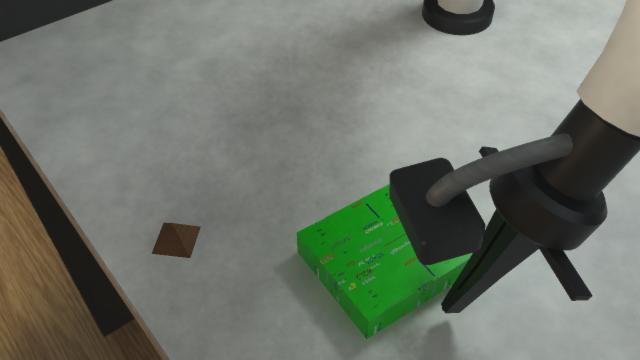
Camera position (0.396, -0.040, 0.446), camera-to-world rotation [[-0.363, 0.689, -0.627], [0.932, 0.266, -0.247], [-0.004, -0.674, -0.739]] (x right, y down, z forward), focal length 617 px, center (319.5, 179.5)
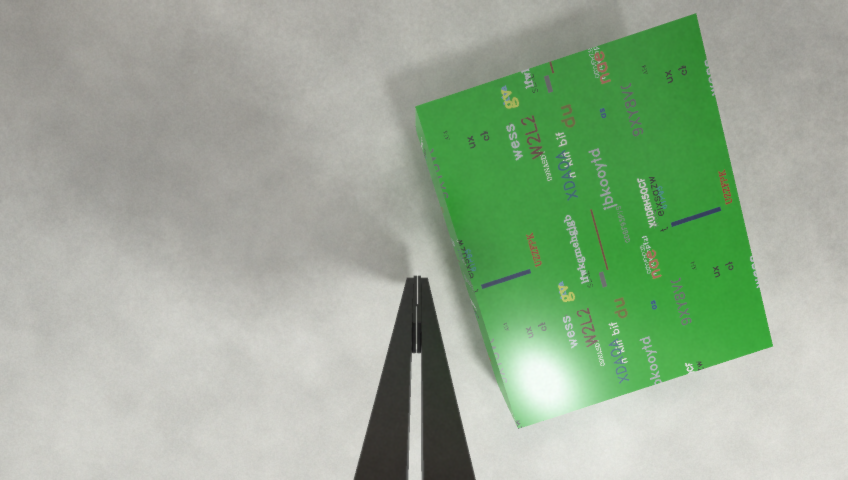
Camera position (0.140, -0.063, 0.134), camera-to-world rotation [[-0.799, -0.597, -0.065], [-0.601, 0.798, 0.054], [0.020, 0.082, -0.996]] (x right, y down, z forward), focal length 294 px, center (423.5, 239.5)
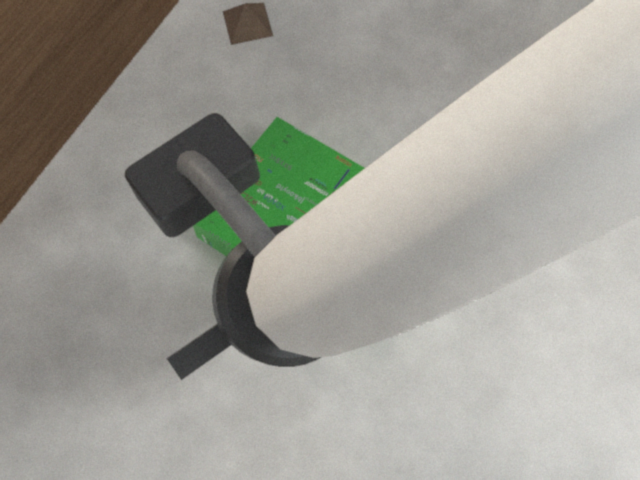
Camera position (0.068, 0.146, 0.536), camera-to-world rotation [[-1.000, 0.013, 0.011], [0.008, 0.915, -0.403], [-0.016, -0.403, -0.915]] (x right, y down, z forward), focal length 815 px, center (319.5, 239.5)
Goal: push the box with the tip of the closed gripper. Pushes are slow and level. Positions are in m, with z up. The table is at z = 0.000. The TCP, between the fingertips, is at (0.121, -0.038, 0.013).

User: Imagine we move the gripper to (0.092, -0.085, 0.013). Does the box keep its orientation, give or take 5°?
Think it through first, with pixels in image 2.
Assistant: The push goes from (417, 289) to (541, 242).
In image 2, it goes mostly right.
The center of mass is at (581, 230).
The push's line passes through the center of mass.
Pushing right, through the center of mass, slides it with almost no turn.
Answer: Yes
